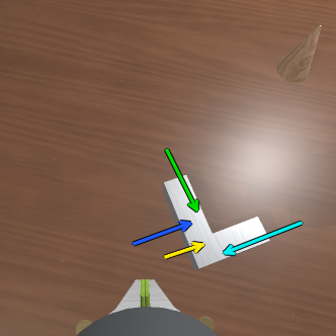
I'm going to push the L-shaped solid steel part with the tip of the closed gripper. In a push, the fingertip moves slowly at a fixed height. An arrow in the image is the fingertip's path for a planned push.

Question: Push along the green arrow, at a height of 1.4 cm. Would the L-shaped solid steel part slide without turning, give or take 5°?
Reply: Yes.
